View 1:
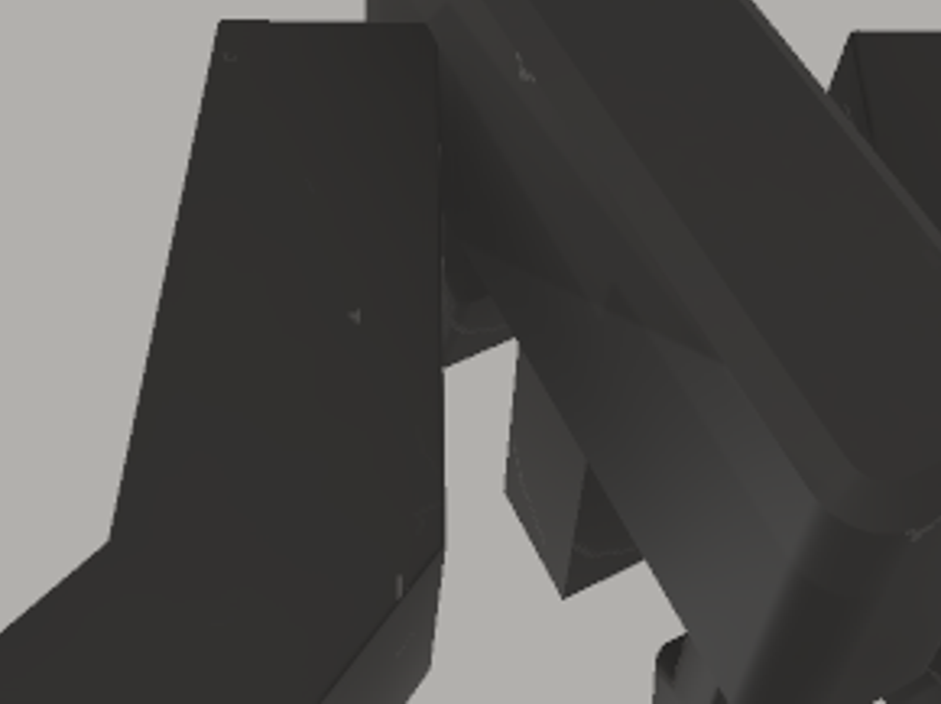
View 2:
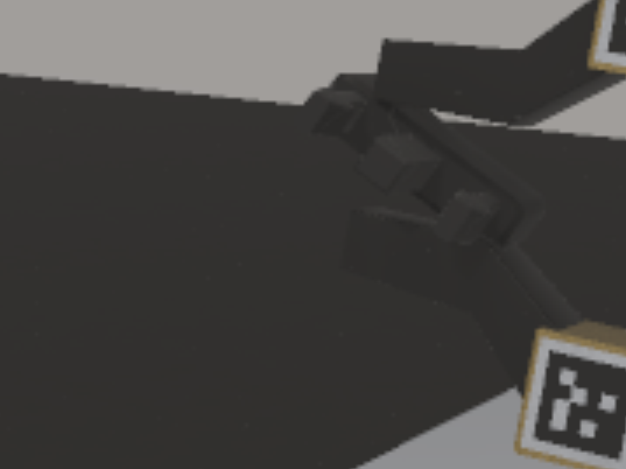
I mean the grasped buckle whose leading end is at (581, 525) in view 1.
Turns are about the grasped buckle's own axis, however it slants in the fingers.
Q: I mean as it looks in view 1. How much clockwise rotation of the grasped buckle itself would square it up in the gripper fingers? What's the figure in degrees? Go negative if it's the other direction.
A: 25
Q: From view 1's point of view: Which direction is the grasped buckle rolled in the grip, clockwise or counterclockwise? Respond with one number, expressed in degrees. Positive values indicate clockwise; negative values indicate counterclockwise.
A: -25
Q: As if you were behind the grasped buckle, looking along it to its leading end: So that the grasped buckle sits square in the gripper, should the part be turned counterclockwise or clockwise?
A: clockwise
